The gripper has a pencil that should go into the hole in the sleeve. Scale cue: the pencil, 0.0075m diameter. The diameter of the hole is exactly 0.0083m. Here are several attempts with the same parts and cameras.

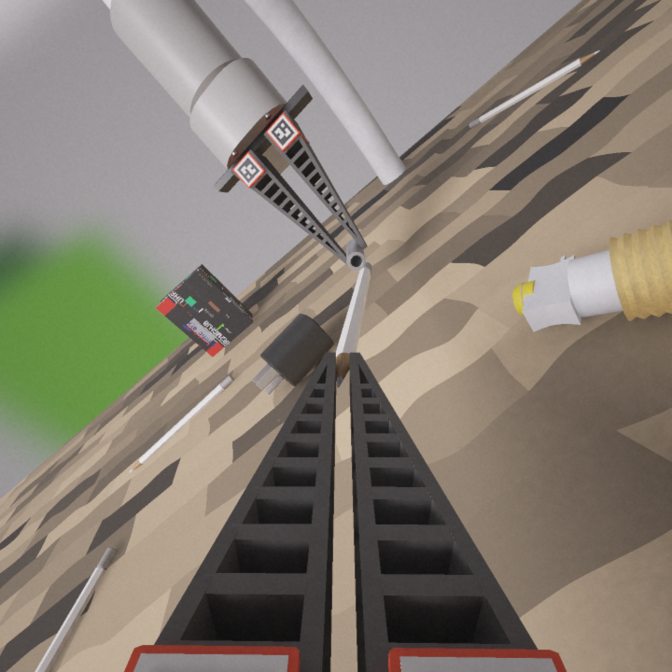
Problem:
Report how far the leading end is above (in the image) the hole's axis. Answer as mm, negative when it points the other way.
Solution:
1

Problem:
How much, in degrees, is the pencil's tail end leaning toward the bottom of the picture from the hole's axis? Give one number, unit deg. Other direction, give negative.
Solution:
1

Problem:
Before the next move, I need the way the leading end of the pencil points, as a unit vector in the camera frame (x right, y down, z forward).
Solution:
[0.14, -0.43, 0.89]

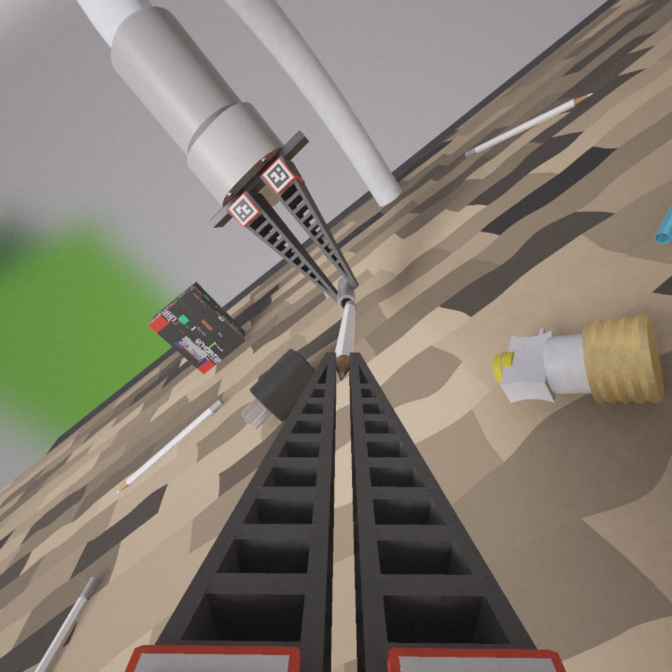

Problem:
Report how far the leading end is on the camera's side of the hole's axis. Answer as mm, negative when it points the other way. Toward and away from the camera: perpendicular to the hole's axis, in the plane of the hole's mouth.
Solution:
3

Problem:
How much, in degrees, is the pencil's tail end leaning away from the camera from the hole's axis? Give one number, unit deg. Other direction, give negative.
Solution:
-11

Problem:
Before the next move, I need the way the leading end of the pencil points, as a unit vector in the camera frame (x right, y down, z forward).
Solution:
[0.06, -0.24, 0.97]

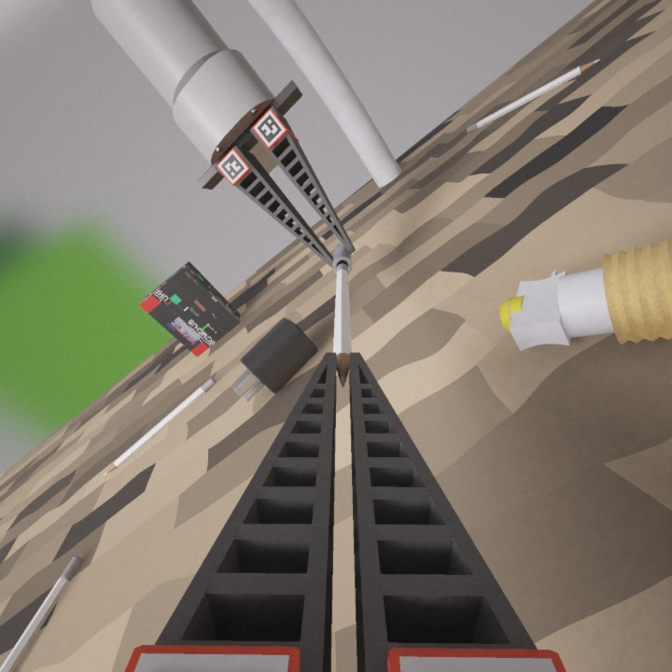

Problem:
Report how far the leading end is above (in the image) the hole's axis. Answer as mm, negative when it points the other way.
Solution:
0

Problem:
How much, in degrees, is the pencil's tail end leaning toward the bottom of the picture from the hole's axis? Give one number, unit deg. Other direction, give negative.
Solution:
0

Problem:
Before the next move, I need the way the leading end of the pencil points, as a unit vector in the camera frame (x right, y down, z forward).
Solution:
[0.01, -0.42, 0.91]

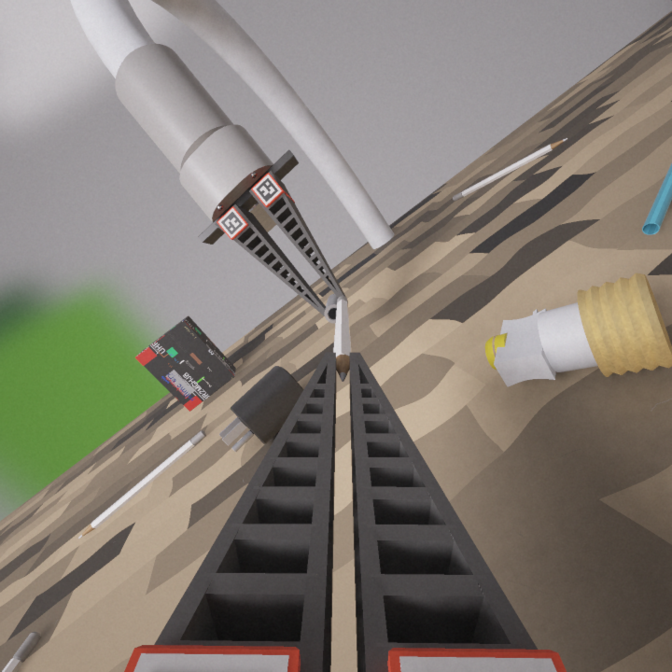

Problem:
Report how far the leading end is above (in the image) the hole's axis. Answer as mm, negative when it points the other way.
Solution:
9

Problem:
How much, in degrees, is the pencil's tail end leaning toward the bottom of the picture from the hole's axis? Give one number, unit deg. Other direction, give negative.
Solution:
0

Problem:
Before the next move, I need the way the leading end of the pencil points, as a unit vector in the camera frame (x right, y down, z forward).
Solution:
[0.02, -0.27, 0.96]

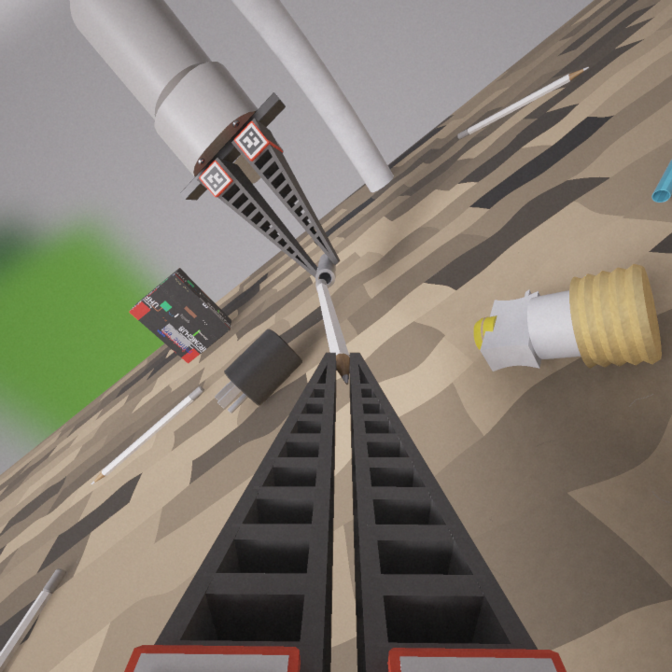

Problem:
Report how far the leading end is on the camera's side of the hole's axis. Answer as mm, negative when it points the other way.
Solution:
-3

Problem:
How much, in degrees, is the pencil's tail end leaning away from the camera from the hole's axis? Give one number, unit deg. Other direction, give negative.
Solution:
-5

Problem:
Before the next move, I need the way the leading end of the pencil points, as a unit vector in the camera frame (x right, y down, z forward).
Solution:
[-0.10, -0.35, 0.93]

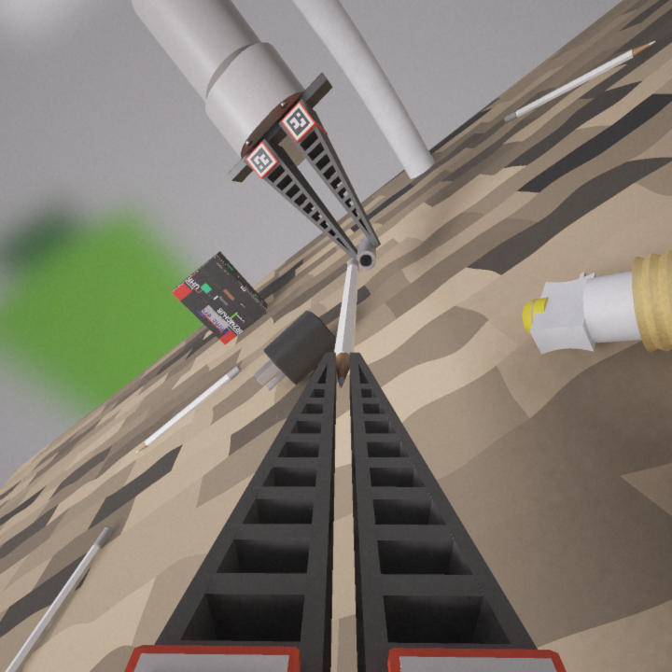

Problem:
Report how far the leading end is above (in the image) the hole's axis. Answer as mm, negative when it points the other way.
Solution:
0

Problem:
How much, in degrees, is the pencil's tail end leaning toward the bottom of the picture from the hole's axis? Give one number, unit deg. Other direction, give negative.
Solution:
0

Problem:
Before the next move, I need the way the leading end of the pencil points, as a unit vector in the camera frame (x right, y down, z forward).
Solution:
[0.07, -0.45, 0.89]

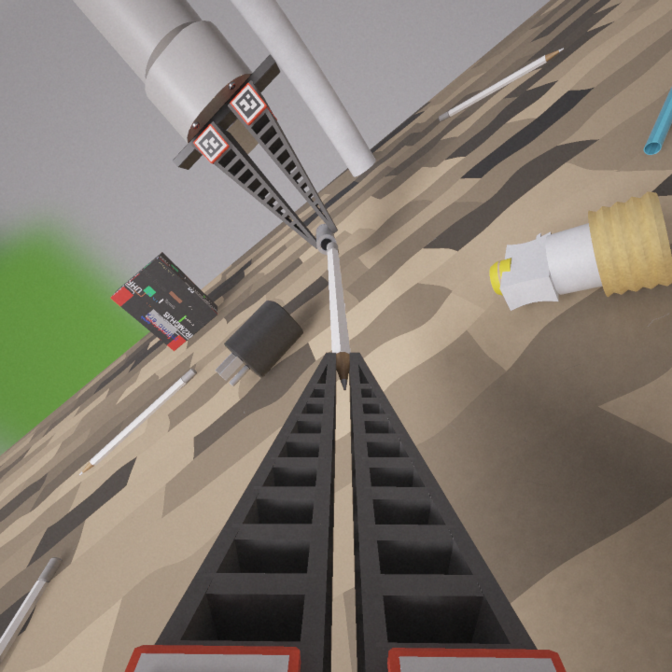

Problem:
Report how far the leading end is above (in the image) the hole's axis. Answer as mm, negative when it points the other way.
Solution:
1

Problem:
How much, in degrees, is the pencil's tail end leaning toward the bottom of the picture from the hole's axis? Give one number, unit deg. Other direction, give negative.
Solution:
6

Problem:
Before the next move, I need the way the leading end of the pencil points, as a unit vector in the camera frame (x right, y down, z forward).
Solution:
[-0.04, -0.52, 0.85]

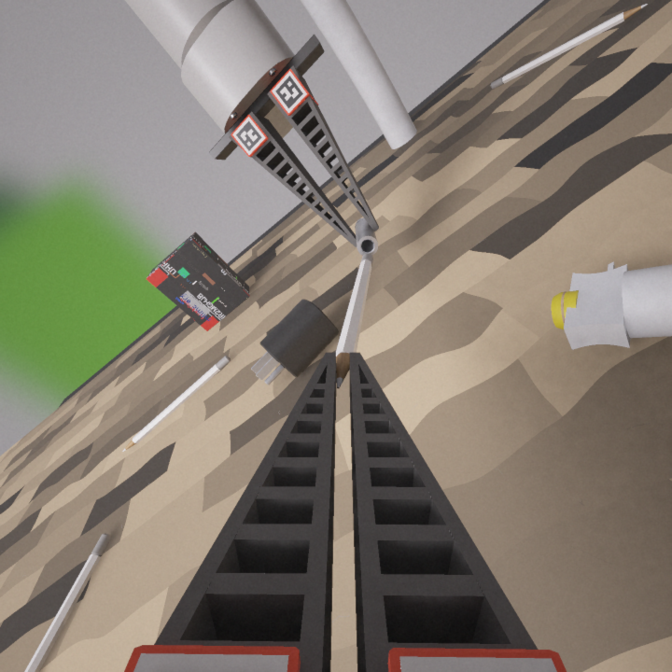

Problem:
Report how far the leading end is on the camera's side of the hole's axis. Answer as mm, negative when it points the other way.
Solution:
-8

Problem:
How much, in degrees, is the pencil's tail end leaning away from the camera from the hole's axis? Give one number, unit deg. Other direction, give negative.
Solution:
-4

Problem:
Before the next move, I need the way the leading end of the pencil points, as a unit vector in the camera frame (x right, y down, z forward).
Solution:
[0.14, -0.47, 0.87]
